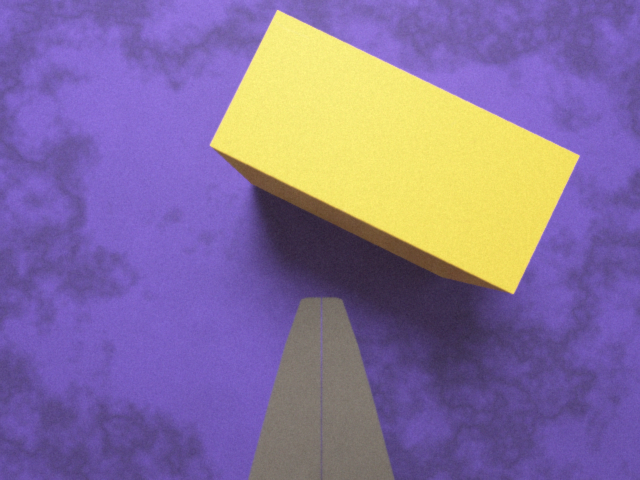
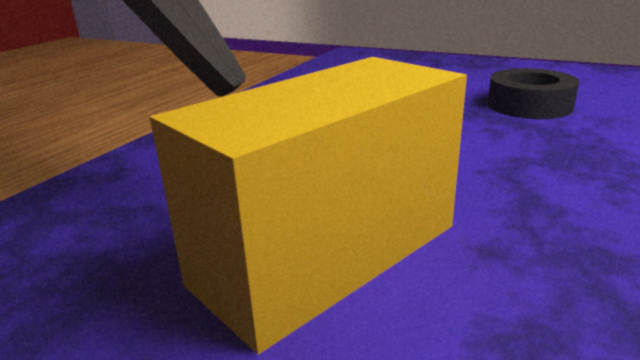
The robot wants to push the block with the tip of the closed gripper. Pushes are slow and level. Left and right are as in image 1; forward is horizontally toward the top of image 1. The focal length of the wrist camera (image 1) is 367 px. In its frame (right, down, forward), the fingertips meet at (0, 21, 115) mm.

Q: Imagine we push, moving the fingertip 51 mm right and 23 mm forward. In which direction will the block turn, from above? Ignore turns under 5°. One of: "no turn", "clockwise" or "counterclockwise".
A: counterclockwise

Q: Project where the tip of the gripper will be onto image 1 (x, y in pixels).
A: (482, 232)

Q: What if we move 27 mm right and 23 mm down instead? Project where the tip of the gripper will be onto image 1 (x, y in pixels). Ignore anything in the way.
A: (394, 296)

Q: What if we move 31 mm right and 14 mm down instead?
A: (410, 299)

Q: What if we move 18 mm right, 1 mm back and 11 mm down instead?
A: (372, 305)

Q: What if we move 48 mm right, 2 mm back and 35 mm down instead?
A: (439, 297)

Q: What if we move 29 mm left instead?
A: (228, 305)

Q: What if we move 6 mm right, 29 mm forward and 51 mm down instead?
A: (335, 224)

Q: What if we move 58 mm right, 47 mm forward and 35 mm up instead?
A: (586, 117)
